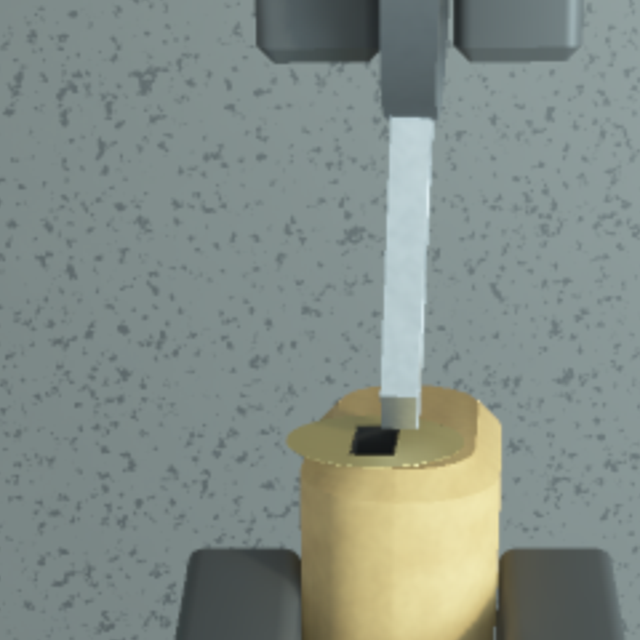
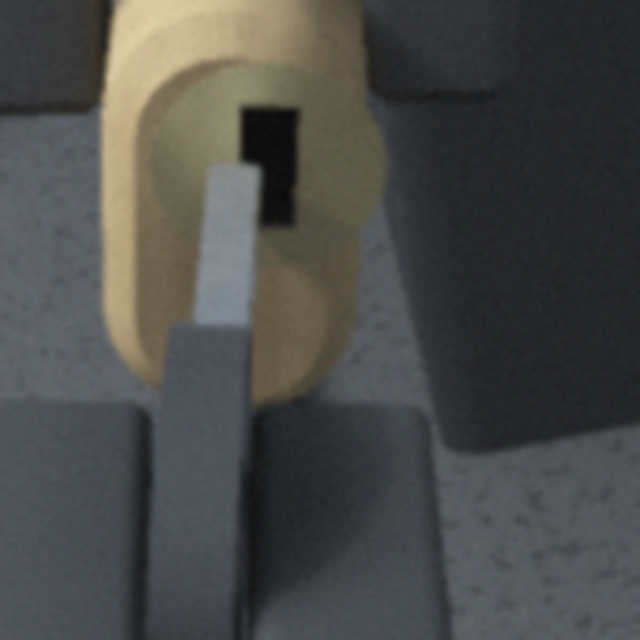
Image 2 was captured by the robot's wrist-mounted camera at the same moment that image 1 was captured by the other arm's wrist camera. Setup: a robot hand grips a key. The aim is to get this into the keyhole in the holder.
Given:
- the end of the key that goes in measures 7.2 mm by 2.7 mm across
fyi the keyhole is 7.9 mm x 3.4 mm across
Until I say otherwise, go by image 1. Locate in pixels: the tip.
[400, 425]
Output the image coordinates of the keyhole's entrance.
[375, 440]
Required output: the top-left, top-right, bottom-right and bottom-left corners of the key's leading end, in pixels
[383, 421], [418, 423], [417, 429], [381, 428]
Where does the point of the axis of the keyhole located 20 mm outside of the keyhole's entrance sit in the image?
[377, 165]
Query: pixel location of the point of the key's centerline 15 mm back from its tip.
[408, 221]
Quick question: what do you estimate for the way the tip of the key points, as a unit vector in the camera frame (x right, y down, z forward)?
[-0.04, 0.94, 0.34]
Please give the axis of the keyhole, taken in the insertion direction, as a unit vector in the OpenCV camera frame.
[-0.01, 0.93, 0.38]
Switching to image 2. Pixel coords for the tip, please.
[235, 190]
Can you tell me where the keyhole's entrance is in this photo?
[268, 167]
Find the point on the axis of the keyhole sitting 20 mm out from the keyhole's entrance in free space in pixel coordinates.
[263, 369]
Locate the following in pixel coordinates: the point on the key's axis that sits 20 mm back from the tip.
[217, 408]
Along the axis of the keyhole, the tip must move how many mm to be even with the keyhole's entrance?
0.9 mm
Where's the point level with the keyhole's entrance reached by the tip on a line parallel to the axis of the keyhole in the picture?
[235, 181]
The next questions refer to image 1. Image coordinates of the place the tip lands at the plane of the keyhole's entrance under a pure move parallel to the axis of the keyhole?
[400, 437]
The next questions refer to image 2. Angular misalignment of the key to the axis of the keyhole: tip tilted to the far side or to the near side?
Near side
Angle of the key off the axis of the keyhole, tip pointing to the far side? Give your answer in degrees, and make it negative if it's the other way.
-2.6
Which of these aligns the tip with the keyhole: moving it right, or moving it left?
Right
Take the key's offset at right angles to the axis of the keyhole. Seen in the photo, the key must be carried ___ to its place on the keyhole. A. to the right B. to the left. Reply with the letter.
A
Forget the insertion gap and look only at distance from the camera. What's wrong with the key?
Too far from the camera.
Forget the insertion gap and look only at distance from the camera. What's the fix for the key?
Move it toward the camera.
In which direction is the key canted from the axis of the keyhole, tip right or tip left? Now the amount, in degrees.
1.4° right
